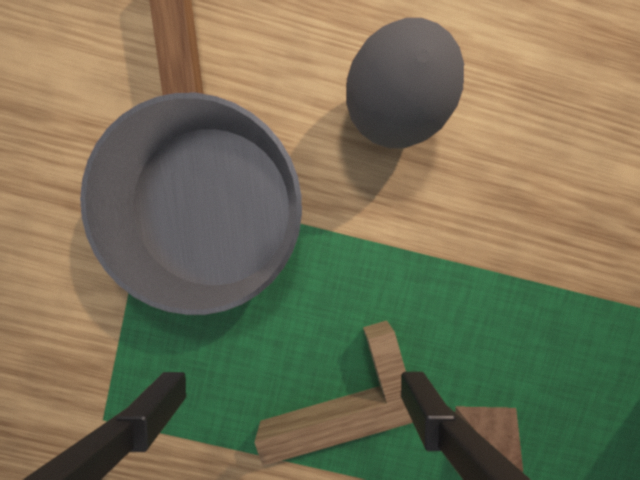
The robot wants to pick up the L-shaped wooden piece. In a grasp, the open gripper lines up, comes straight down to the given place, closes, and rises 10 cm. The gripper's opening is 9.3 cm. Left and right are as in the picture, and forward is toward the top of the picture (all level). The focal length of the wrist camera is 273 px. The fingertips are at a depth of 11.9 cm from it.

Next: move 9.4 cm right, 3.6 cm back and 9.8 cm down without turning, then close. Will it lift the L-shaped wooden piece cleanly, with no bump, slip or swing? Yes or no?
Yes

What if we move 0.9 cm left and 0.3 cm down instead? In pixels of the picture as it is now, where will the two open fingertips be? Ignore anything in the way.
[168, 381] and [377, 381]

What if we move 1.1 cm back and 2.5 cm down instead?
[209, 377] and [385, 377]
